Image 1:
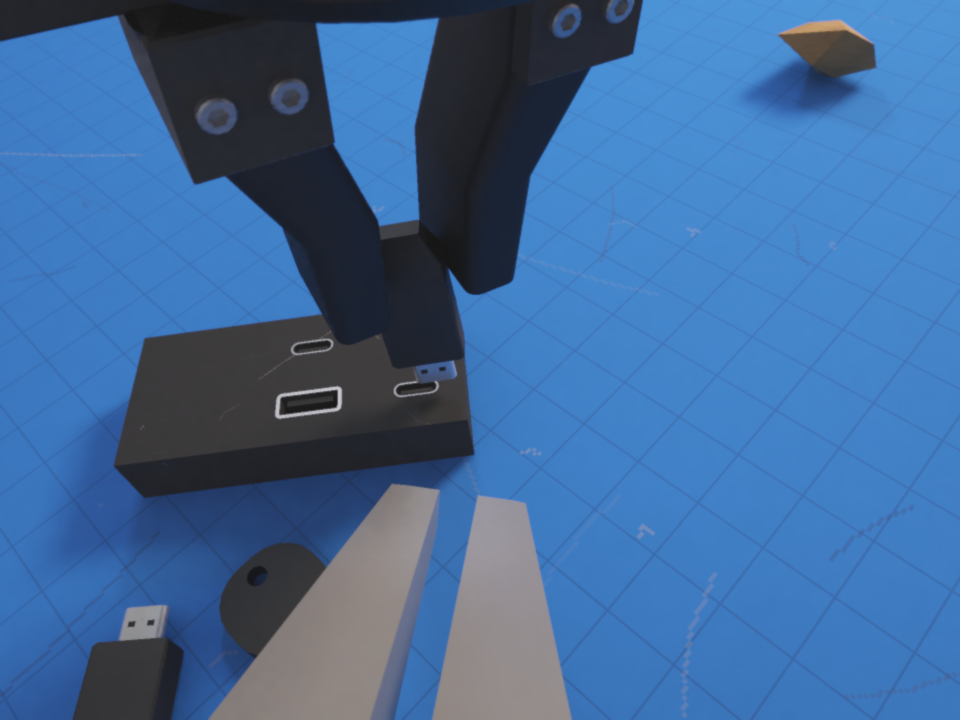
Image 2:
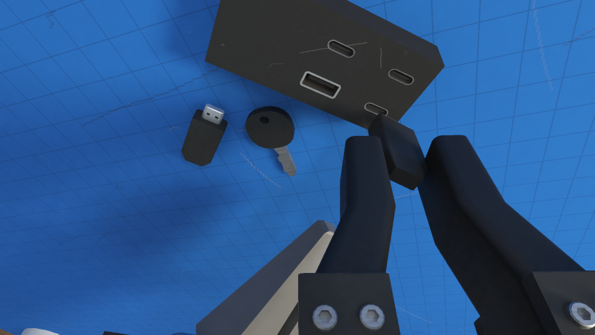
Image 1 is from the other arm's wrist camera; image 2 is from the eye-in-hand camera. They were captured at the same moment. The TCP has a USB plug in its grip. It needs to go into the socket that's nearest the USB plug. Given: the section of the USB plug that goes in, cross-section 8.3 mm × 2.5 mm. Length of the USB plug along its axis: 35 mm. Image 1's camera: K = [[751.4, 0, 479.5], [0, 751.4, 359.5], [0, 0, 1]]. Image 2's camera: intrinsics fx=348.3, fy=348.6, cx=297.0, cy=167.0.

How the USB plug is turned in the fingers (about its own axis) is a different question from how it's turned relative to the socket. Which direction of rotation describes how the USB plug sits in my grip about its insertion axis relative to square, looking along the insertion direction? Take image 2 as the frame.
Clockwise

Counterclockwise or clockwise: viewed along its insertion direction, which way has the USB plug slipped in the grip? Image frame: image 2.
It has slipped clockwise in the grip.

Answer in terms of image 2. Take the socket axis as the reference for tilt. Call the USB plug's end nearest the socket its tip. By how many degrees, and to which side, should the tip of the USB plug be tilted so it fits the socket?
4° to the right

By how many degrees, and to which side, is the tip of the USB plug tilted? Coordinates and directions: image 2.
4° to the left

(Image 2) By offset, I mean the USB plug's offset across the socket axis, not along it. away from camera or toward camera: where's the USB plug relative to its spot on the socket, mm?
away from camera, 3 mm

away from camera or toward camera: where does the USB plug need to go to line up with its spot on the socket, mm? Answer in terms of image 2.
toward camera, 3 mm

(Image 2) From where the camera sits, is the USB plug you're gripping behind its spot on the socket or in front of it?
Behind

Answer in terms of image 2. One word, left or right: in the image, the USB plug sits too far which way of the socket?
right

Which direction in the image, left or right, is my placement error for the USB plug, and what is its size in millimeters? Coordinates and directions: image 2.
Right, 4 mm

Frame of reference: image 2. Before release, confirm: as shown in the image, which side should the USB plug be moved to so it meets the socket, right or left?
Left

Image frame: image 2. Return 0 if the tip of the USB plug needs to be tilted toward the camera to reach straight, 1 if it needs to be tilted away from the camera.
0

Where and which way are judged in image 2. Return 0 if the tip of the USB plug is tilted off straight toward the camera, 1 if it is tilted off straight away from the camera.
1

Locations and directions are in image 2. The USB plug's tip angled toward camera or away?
away
